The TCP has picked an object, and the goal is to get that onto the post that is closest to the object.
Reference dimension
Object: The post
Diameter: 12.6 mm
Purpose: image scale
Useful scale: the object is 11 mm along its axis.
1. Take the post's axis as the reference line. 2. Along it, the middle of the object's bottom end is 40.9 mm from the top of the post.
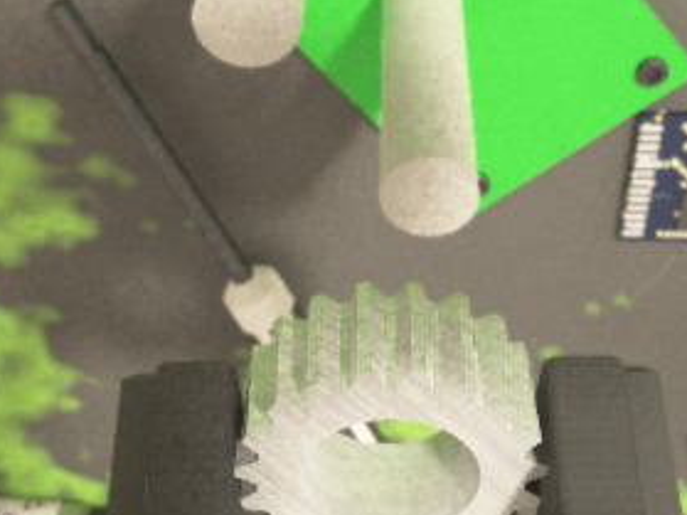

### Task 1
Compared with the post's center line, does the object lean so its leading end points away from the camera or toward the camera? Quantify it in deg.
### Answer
toward, 1°
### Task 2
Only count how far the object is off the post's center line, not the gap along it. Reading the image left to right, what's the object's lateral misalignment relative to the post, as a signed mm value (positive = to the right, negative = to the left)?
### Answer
-5 mm
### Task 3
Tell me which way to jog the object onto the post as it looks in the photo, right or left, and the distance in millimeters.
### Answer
Right, 5 millimeters
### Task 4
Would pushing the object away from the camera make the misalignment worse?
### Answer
No
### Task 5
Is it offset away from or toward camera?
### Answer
Toward
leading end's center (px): (387, 388)
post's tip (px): (429, 197)
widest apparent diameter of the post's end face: 99 px
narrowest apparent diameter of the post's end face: 78 px
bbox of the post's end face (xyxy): [379, 157, 478, 235]
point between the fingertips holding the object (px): (388, 394)
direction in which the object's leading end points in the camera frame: [0.01, -0.61, 0.80]
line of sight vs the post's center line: 38°
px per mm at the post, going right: 7.9
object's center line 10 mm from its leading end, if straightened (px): (387, 471)
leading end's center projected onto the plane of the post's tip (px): (389, 143)
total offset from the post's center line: 10 mm
